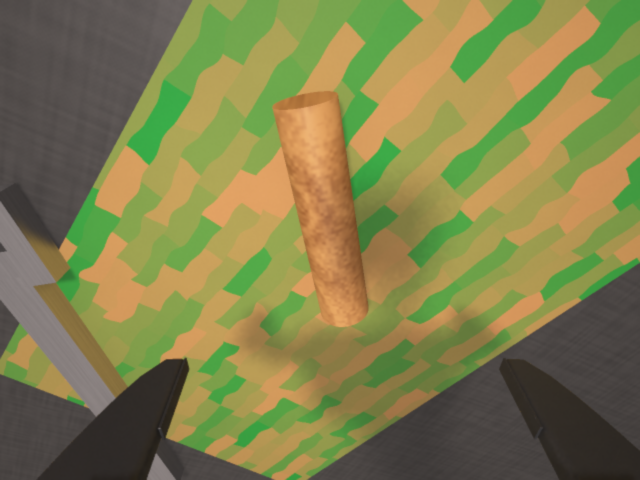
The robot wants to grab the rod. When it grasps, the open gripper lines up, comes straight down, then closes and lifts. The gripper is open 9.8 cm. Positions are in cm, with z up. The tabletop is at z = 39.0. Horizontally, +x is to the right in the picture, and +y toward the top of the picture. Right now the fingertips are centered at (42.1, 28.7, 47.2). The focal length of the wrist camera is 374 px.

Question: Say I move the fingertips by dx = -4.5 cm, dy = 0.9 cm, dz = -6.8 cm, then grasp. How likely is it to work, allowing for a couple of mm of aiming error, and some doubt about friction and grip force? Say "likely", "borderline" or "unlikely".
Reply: unlikely

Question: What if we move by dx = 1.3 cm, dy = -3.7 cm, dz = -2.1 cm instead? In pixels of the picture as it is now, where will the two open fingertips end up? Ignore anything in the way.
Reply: (252, 382) and (489, 382)
